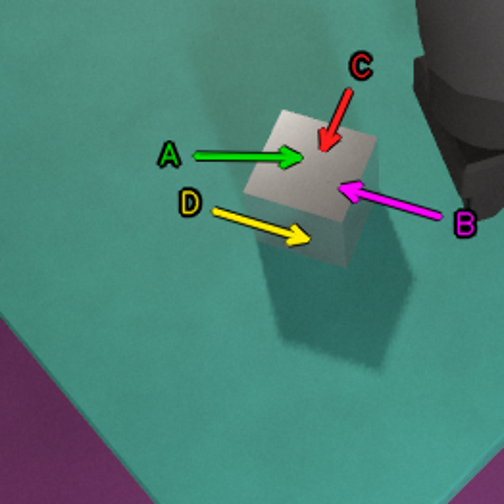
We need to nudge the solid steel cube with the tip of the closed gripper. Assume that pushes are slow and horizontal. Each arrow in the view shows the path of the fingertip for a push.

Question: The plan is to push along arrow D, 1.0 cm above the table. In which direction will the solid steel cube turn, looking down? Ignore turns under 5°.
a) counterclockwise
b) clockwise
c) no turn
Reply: a
